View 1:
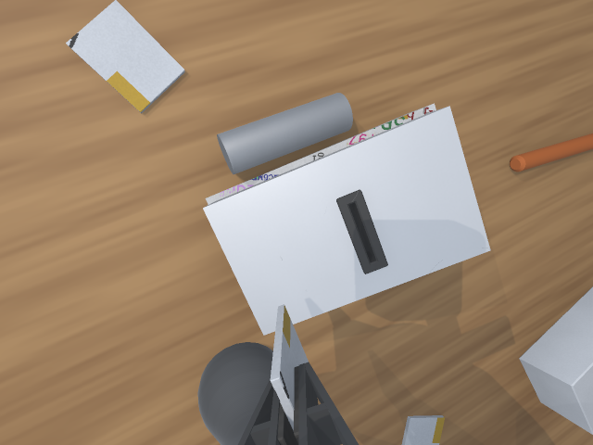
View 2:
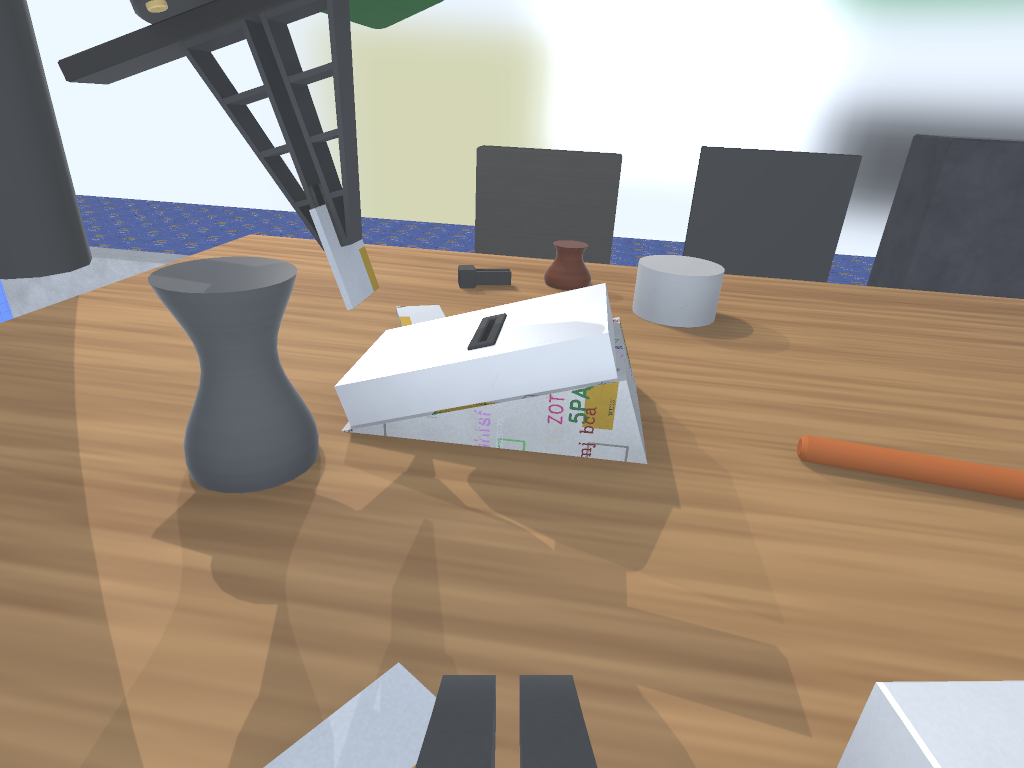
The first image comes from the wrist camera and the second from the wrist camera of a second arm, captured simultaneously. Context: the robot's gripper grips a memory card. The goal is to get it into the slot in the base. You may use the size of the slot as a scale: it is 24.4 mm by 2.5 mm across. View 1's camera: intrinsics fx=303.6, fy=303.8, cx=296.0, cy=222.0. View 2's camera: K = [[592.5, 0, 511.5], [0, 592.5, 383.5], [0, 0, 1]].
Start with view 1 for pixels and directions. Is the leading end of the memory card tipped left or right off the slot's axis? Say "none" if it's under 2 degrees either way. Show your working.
Leading end at (295, 337)
10 mm back along its center line: (295, 358)
If it were straight, that would be at (295, 358)
The difference has a component of 0.0 px right
At about 3.5 px/mm, that's 0.0 / 3.5 = 0.0 mm
Its tail end leans asin(0.0 / 10) = 0° that way
Answer: none

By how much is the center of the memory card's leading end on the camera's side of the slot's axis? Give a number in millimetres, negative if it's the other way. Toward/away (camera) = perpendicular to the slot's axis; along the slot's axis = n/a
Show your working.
View 1: leading end at (295, 337), slot at (363, 233)
View 2: leading end at (364, 298), slot at (487, 328)
Let g be the gap along the axis, d the offset away from view 1's camera, and s the offset to the right in view 1
s ≈ -32.8 mm
In view 1 it looks 10.6 mm out along the axis: 0.33 g + 0.85 d + 0.41 s = 10.6
In view 2 it looks 21.2 mm out along the axis: 0.96 g - 0.27 d - 0.1 s = 21.2
Solving: g = 24.0 mm, d = 19.0 mm
Answer: -19.0

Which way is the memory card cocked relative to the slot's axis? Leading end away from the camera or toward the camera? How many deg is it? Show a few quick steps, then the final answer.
Leading end at (295, 337)
10 mm back along its center line: (295, 358)
If it were straight, that would be at (295, 358)
The difference has a component of 0.0 px toward the camera
At about 3.16 px/mm, that's 0.0 / 3.16 = 0.0 mm
Its tail end leans asin(0.0 / 10) = 0° that way
Answer: 0 degrees

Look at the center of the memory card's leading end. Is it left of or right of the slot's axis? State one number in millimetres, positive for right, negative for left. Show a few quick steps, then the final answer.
Leading end at (295, 337), slot at (363, 233)
Gap along the axis ≈ 24.3 mm
Pushed straight in, it lands at (294, 301)
Its miss has a component of 85.4 px left
Scale that way ≈ 2.61 px/mm
Offset = 85.4 / 2.61 = 32.7 mm
Answer: -32.7

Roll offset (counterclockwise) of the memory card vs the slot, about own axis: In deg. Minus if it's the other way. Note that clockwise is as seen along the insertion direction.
-1

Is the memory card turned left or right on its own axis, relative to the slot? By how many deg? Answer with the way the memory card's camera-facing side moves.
1 degree right
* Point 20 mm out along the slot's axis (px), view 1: (377, 249)
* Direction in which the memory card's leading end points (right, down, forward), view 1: [-0.01, -0.21, 0.98]
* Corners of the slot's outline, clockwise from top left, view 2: (489, 318), (495, 317), (485, 340), (478, 341)
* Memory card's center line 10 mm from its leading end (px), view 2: (353, 269)
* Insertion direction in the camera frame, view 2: [0.25, 0.89, 0.38]
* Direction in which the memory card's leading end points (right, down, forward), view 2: [0.25, 0.89, 0.38]
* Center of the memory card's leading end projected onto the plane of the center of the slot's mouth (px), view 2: (388, 363)
